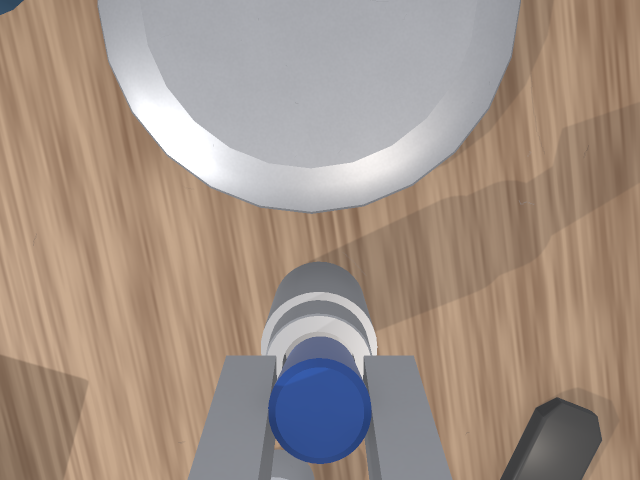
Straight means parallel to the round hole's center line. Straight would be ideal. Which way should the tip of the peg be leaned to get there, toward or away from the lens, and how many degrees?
Toward the lens, 13°
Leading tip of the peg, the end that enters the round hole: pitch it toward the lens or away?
Toward the lens
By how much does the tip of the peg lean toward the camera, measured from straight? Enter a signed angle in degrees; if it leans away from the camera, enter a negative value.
-13°
